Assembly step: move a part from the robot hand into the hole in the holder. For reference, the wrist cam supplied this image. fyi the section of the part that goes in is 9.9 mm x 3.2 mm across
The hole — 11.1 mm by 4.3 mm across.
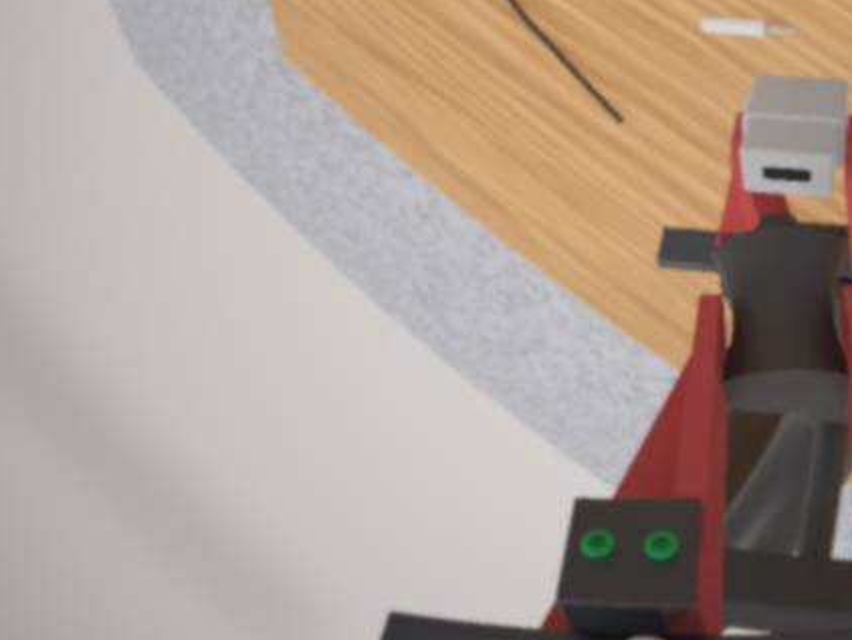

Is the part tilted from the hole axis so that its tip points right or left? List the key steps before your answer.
Tip at [778, 216]
30 mm back along its center line: [784, 344]
If it were straight, that would be at [753, 338]
The difference has a component of 31.8 px right
At about 5.43 px/mm, that's 31.8 / 5.43 = 5.9 mm
Its tail end leans asin(5.9 / 30) = 11° that way, so its tip points left
Final answer: left
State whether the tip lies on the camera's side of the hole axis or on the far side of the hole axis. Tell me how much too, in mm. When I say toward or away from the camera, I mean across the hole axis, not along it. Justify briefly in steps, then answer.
Tip at [778, 216], hole at [786, 174]
Gap along the axis ≈ 12.5 mm
Pushed straight in, it lands at [786, 173]
Its miss has a component of 0.9 px towards the camera
Scale that way ≈ 3.14 px/mm
Offset = 0.9 / 3.14 = 0.3 mm
Final answer: camera's side, 0.3 mm
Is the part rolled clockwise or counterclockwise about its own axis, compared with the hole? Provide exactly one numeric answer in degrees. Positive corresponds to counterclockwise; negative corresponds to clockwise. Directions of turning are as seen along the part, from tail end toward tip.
-2
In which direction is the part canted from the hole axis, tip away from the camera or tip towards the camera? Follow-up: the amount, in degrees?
towards, 2°
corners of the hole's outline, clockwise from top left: [761, 165], [811, 169], [812, 183], [762, 179]
